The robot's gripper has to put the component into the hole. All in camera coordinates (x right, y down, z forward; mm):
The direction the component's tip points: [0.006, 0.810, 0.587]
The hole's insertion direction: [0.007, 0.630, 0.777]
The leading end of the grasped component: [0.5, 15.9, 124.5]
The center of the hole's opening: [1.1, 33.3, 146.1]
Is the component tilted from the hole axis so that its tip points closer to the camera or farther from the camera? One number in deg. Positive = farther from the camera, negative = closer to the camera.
-15
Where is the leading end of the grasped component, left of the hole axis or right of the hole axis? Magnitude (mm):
Left, 0.4 mm
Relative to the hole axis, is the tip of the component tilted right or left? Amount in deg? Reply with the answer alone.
0°
